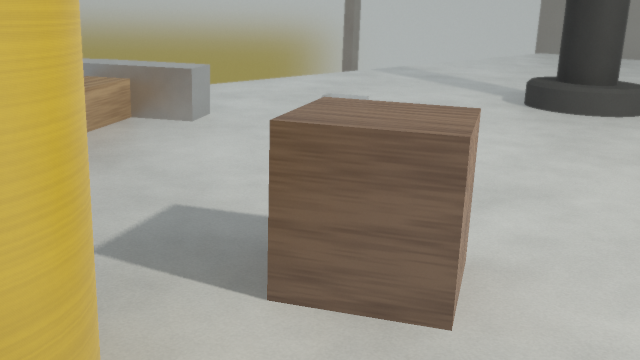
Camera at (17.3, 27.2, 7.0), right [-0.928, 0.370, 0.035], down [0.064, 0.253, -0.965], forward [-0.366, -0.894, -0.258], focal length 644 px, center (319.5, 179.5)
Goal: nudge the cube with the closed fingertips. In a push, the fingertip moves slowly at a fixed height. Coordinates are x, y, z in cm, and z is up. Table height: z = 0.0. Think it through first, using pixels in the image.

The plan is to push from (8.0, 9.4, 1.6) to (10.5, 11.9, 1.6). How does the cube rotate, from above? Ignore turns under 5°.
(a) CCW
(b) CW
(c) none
Center of mass: (379, 199)
Path: (381, 183) to (339, 213)
Looking along the push, its line passes 1.2 cm right of the center of mass.
Pushing on the right turns it counterclockwise.
Answer: a
